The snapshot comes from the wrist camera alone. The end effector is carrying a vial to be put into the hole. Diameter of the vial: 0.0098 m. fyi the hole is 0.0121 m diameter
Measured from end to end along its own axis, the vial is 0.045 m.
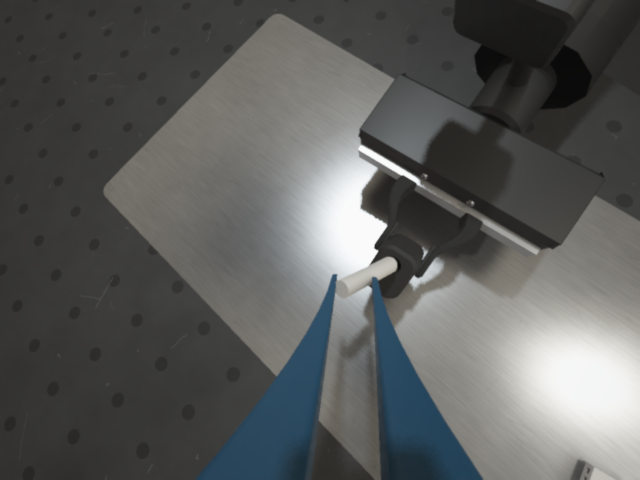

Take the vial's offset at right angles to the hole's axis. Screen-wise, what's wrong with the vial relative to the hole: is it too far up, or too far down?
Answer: It's too far up on the screen.
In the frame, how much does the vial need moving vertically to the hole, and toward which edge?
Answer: 4 mm, toward the bottom edge
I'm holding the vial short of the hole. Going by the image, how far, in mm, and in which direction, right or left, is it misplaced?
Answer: 1 mm, right
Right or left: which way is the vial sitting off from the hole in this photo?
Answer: right
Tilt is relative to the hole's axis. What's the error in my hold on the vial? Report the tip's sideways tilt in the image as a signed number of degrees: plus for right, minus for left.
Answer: 19°
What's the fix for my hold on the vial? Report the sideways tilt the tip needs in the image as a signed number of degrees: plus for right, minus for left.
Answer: -19°
